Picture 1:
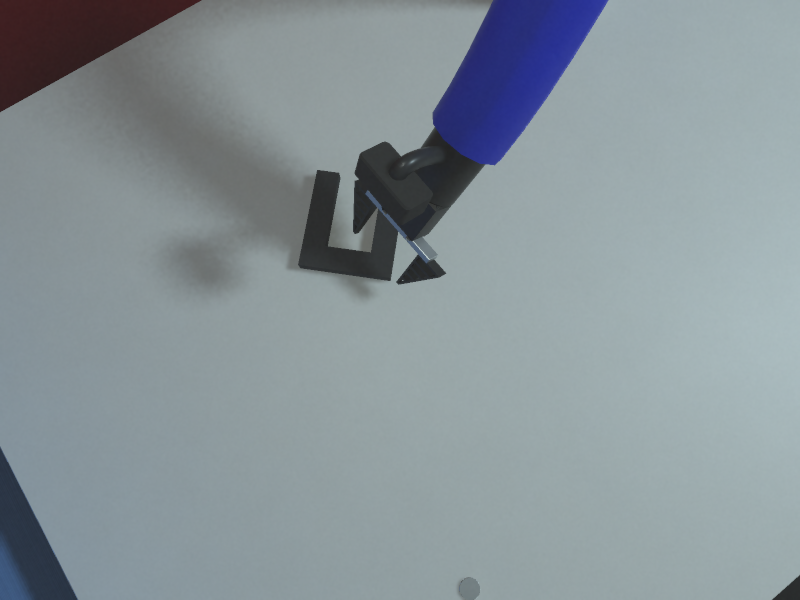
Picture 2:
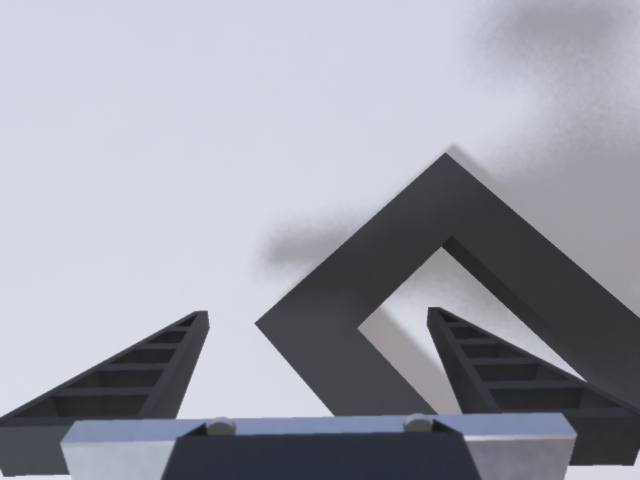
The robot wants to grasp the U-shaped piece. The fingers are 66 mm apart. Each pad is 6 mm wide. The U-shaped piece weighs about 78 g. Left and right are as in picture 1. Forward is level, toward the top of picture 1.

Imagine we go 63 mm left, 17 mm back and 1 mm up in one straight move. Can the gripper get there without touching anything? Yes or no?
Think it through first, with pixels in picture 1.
Path of the gripper's tip: (377, 257) to (314, 272)
Height above the table: 30 mm to 31 mm
Nothing is in the way.
Answer: Yes
